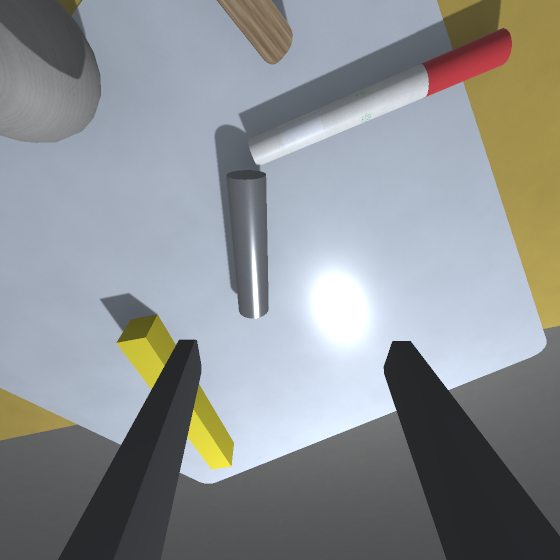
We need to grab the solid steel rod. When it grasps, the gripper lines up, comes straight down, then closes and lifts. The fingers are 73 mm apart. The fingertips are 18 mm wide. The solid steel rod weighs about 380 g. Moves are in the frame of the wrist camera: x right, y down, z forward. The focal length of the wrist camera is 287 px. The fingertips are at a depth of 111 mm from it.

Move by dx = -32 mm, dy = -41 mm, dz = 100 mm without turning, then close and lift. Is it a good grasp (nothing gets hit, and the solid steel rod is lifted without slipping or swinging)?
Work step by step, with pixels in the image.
Open fingertips: (194, 262) and (293, 264)
Their height above the table: 12 mm
Way in: clear.
The fingers overlap it by 12 mm from their tips.
Width at the pads: 25 mm
Once gripped, the pads press on it head-on.
Weight: about 380 g
Center of mass: (250, 251), 10 mm horizontally from the middle of where it's gripped
The pads can hold that.
Answer: Yes.
